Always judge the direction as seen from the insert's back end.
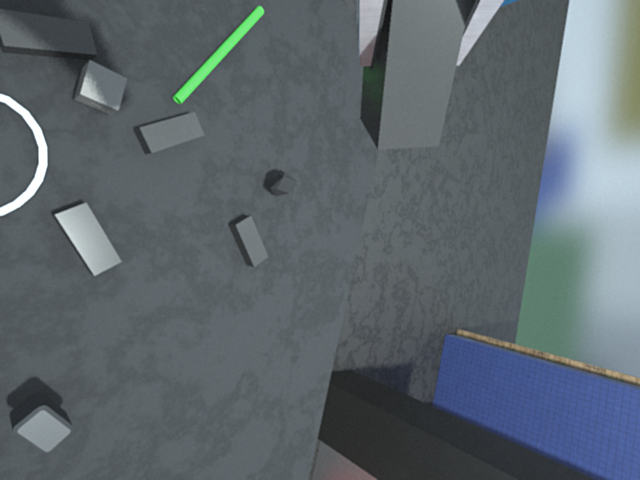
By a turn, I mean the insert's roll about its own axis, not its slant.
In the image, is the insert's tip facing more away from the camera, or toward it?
Away
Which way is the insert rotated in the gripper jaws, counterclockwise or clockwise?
Counterclockwise
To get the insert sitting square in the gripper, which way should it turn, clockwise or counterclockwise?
Clockwise
